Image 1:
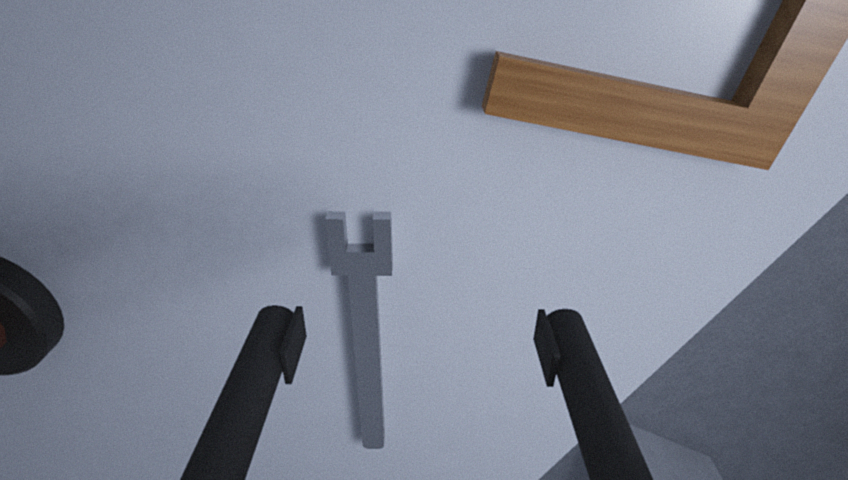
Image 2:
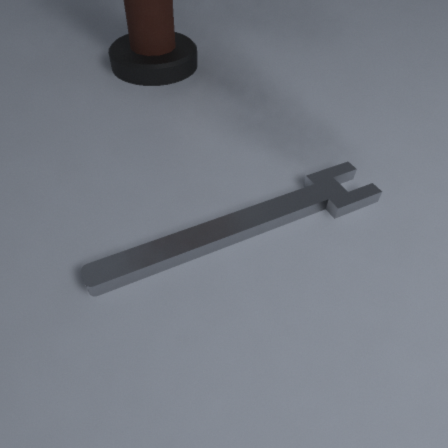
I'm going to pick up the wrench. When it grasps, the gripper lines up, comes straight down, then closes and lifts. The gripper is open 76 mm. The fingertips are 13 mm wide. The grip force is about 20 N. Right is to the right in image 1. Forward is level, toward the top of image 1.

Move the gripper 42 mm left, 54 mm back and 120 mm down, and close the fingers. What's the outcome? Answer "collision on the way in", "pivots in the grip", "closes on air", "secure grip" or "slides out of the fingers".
secure grip

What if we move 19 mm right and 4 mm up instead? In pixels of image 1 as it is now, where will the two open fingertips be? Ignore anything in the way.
(362, 328) and (597, 330)

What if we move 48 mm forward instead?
(283, 187) and (555, 191)

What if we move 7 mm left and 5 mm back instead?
(287, 331) and (513, 334)

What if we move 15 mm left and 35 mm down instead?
(286, 263) and (480, 265)
